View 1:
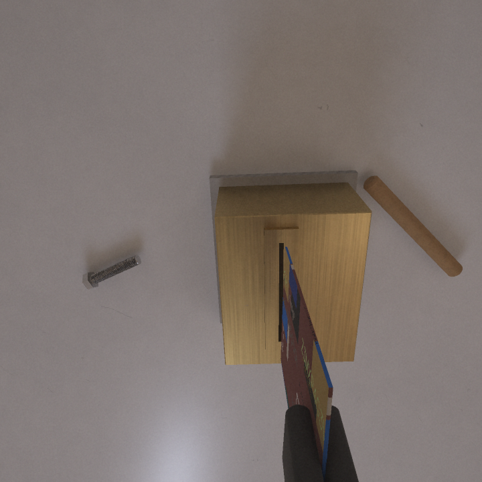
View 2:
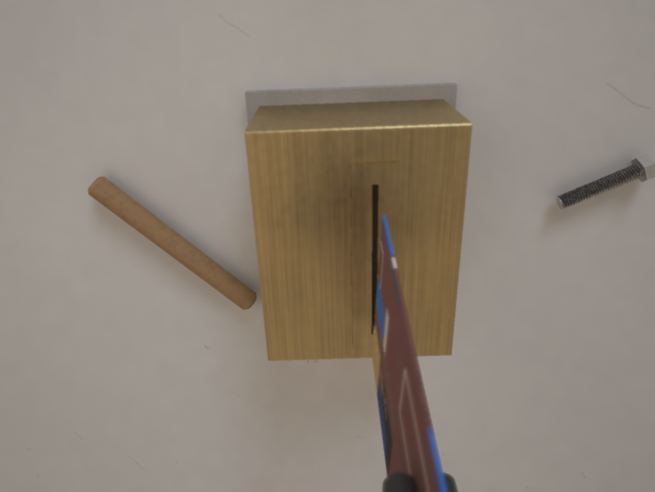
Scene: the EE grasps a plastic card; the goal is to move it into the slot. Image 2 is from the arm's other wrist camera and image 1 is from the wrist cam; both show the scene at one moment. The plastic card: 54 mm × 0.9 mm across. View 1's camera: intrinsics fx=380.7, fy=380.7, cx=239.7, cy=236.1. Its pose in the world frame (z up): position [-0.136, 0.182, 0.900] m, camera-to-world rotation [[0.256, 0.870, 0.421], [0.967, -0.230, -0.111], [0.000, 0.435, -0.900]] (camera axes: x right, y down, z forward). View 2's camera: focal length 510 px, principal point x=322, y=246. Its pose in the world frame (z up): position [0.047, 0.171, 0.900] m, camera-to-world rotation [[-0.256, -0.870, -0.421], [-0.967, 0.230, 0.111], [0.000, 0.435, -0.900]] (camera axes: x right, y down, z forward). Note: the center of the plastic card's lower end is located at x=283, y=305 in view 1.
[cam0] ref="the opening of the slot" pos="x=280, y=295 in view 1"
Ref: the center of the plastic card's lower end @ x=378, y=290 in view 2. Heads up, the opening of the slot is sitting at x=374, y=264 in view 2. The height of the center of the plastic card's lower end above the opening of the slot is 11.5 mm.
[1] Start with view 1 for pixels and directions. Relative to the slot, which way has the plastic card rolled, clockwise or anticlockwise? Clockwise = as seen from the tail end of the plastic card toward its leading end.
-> Clockwise
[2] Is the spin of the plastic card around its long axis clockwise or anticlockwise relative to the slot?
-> Clockwise
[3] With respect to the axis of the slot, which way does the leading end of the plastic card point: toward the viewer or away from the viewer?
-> Away
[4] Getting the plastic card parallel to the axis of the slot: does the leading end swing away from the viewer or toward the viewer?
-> Toward
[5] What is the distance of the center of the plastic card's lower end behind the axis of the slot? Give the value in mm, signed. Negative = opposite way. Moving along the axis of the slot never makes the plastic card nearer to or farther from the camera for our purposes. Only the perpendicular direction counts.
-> -3
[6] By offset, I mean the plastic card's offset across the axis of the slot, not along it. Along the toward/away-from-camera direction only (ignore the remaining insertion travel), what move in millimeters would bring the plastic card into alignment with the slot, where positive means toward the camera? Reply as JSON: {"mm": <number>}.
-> {"mm": -3}
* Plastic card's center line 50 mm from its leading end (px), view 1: x=299, y=381
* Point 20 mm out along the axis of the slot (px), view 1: x=285, y=323
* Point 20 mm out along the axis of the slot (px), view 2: x=381, y=296
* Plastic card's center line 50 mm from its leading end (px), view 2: x=400, y=429
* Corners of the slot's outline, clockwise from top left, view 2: x=372, y=185, x=378, y=185, x=376, y=333, x=371, y=333
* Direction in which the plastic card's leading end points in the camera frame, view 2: [-0.01, -0.56, 0.83]
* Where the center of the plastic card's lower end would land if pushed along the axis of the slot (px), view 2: x=374, y=272
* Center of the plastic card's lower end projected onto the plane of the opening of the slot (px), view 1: x=281, y=290
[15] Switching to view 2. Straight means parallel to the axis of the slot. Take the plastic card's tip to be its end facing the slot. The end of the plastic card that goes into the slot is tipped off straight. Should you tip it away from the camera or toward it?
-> away
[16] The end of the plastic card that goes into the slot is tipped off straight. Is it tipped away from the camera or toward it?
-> toward
